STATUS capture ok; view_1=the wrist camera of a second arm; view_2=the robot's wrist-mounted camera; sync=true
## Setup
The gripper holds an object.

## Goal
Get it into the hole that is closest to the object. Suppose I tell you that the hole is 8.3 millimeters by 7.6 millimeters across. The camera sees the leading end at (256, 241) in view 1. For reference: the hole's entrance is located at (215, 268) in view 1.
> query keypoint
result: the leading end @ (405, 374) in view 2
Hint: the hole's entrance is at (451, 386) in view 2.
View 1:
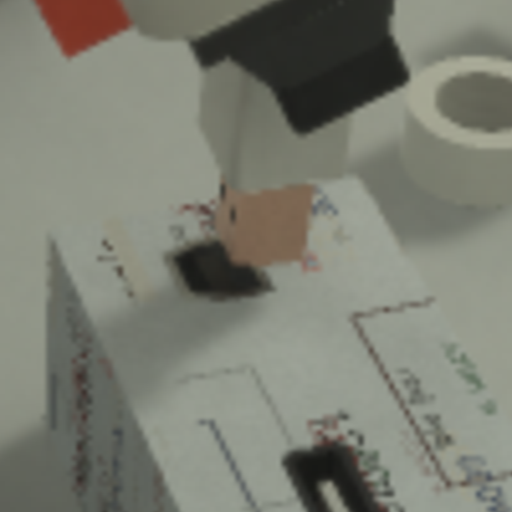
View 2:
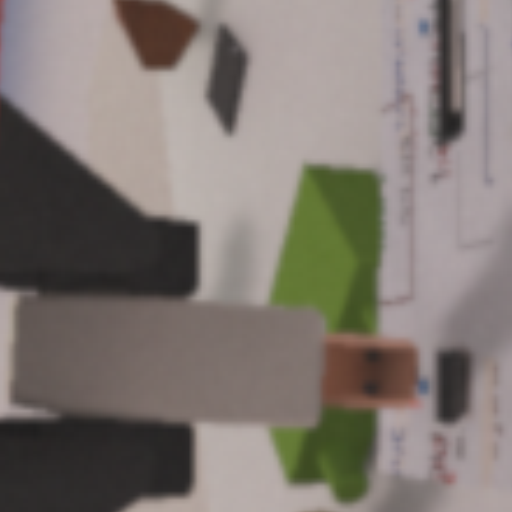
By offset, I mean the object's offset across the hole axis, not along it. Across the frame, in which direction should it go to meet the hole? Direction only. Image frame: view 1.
left

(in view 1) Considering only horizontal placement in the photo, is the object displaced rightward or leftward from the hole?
It's displaced rightward.

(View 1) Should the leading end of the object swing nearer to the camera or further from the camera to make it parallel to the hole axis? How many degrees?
nearer, 1 degree
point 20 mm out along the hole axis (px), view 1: (227, 114)
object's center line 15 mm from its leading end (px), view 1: (272, 126)
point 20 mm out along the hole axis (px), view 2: (282, 383)
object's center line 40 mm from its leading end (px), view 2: (48, 352)
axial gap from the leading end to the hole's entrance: 4 mm
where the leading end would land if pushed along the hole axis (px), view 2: (436, 374)
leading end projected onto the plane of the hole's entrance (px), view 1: (254, 270)

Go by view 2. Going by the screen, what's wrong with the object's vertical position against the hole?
It's high
